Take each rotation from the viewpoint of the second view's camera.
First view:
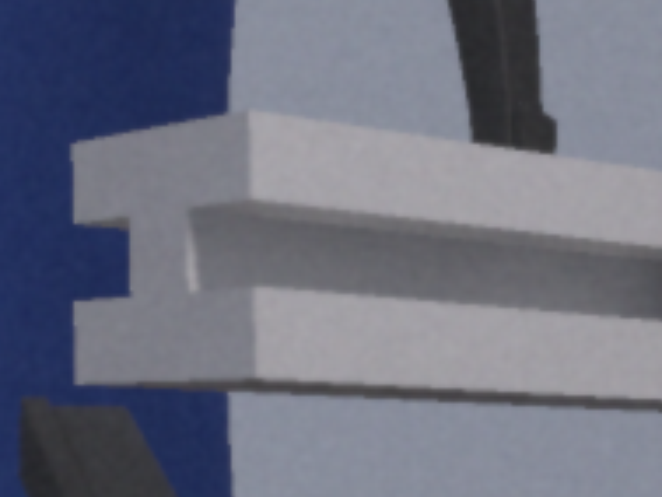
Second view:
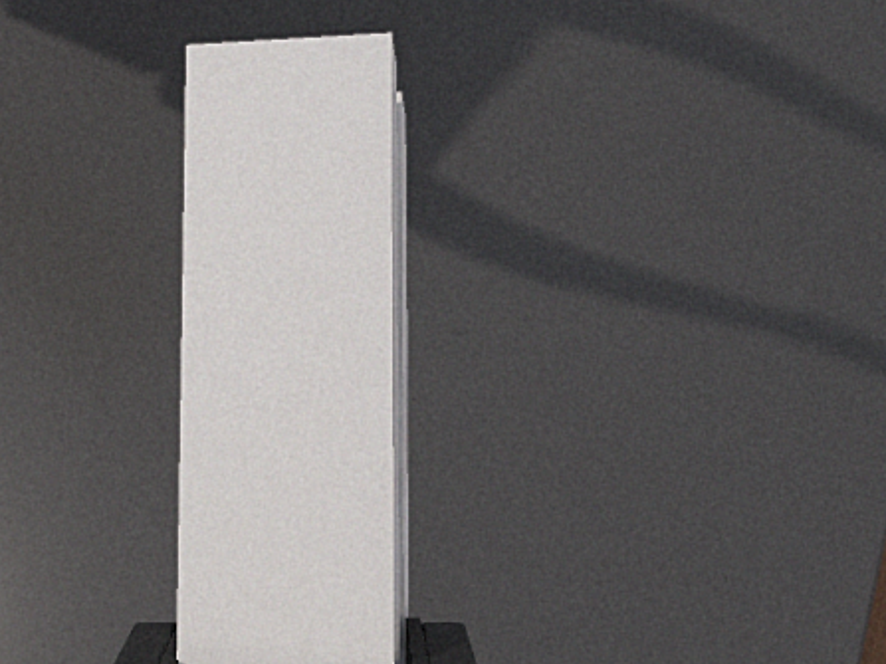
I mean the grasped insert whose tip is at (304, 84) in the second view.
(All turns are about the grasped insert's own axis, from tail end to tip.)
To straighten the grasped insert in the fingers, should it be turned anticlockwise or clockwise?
Clockwise

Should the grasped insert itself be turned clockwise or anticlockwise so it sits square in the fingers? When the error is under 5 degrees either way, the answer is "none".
Clockwise
